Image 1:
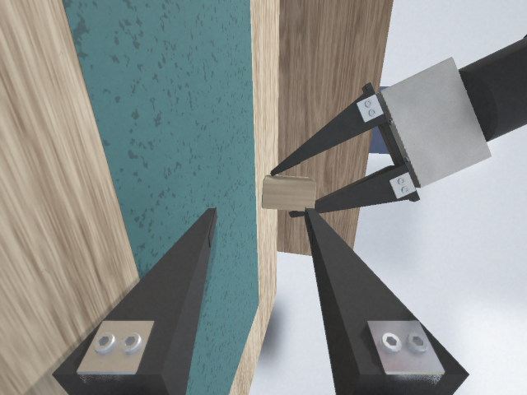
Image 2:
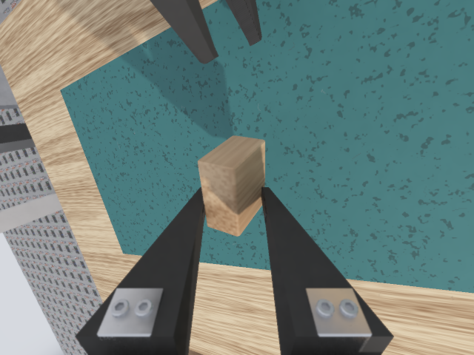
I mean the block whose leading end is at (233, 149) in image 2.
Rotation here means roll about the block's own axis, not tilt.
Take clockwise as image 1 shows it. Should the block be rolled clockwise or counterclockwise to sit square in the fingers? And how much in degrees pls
28.7° counterclockwise

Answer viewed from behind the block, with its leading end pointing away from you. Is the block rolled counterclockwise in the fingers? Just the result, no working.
yes

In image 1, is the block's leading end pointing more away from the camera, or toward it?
toward

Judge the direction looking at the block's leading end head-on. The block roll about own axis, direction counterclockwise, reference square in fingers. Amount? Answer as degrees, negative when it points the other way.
-28.7
